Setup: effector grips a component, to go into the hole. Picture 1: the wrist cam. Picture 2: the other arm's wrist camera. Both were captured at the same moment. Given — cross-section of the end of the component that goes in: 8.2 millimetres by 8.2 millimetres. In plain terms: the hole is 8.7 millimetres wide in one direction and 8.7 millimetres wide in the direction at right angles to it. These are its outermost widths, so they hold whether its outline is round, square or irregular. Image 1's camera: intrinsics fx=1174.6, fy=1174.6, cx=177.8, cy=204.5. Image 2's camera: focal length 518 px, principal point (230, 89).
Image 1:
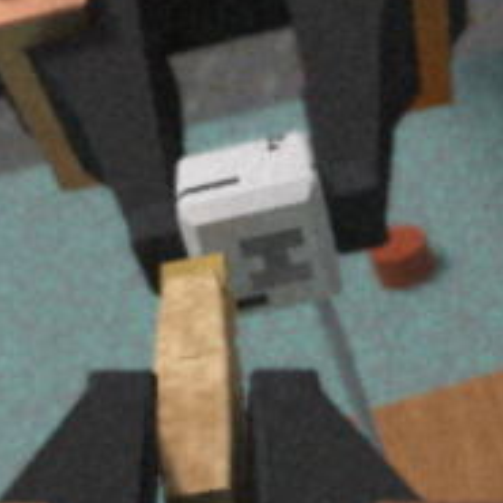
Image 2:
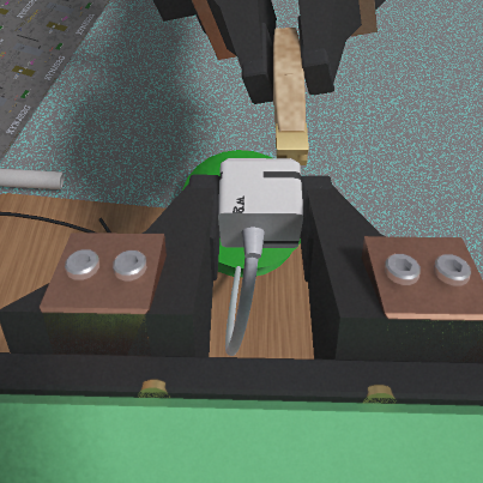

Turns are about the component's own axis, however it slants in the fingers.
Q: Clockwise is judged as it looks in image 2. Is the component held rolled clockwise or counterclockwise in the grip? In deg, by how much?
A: 13° clockwise

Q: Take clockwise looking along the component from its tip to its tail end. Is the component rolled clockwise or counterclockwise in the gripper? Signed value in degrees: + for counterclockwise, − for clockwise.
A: -13

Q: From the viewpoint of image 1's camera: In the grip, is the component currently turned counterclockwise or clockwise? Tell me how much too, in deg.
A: 13° counterclockwise

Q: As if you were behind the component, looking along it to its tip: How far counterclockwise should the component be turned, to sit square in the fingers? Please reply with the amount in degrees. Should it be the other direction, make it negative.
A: -13

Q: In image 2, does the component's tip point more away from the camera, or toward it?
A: toward
